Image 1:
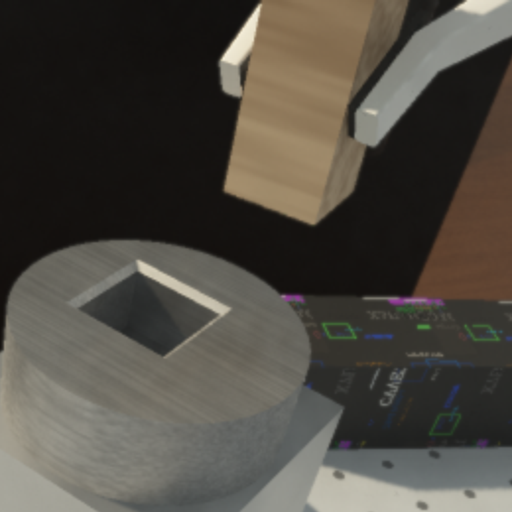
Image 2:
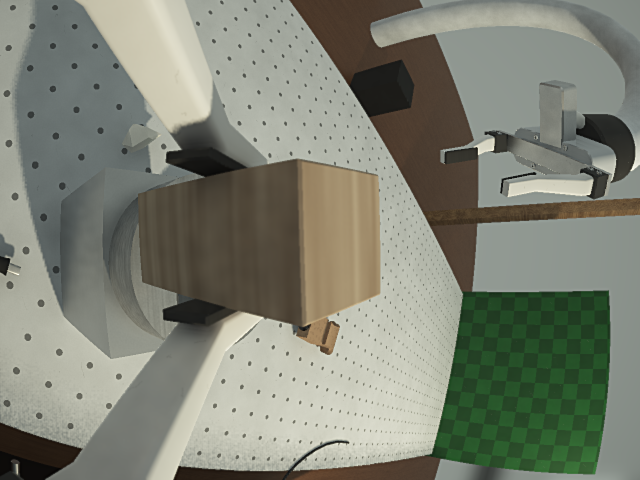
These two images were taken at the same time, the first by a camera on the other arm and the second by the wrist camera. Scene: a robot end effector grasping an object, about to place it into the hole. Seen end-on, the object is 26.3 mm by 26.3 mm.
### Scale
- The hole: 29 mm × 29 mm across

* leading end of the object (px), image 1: [289, 192]
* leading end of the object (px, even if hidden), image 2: [176, 235]
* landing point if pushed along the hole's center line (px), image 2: [140, 238]
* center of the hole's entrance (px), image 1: [150, 305]
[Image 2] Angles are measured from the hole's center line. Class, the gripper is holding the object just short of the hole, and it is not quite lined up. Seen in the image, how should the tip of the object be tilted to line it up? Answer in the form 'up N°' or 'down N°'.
down 2.9°
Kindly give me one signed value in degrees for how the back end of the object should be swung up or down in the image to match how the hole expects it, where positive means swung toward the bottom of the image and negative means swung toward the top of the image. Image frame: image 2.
-2.9°
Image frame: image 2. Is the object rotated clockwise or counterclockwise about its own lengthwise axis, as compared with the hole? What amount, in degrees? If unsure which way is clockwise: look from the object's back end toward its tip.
4.1 degrees counterclockwise
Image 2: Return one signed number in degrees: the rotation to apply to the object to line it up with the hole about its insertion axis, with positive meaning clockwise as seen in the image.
4.1
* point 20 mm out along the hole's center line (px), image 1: [163, 241]
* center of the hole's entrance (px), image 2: [207, 277]
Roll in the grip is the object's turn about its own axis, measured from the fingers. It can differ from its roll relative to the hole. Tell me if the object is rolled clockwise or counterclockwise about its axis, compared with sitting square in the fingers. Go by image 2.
counterclockwise
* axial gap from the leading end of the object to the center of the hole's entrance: 29.9 mm
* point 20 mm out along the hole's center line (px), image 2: [235, 280]
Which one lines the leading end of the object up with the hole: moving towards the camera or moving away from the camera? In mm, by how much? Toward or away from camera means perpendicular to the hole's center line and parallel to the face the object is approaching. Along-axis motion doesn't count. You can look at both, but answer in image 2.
33.4 mm away
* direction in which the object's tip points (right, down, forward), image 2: [-0.79, -0.01, 0.61]
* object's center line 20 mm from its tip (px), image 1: [307, 118]
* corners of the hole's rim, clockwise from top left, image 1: [76, 303], [138, 264], [222, 308], [163, 351]
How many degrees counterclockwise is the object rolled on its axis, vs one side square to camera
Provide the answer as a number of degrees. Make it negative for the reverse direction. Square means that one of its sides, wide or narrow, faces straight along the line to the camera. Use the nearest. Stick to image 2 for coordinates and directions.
4.0
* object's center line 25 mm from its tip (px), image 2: [221, 236]
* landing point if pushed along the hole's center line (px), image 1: [261, 287]
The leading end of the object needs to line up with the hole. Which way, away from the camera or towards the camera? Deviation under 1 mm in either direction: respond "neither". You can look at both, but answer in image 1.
towards
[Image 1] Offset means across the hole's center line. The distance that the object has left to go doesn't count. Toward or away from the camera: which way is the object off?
Away from the camera
